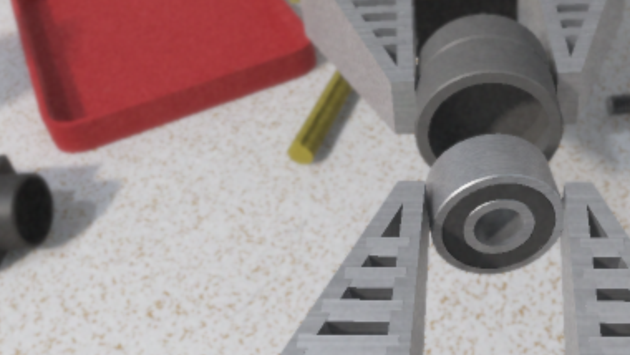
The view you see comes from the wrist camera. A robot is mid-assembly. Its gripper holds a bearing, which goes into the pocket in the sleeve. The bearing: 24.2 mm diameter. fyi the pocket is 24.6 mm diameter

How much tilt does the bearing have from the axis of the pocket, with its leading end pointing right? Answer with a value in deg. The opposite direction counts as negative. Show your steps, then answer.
Leading end at (488, 185)
10 mm back along its center line: (497, 221)
If it were straight, that would be at (492, 222)
The difference has a component of 5.6 px right
At about 5.61 px/mm, that's 5.6 / 5.61 = 1.0 mm
Its tail end leans asin(1.0 / 10) = 6° that way, so its leading end points left
Final answer: -6
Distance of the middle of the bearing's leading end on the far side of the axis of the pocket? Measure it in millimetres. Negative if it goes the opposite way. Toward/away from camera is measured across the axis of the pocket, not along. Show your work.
Leading end at (488, 185), pocket at (489, 134)
Gap along the axis ≈ 12.0 mm
Pushed straight in, it lands at (484, 146)
Its miss has a component of 11.4 px farther from the camera
Scale that way ≈ 3.94 px/mm
Offset = 11.4 / 3.94 = 2.9 mm
Final answer: 2.9
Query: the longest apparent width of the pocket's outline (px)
123 px
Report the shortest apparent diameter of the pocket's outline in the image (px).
97 px
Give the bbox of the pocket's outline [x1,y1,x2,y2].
[428, 82, 550, 180]
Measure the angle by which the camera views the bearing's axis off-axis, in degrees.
42°
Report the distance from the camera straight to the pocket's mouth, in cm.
14.8 cm
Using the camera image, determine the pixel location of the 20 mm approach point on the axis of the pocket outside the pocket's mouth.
(497, 201)
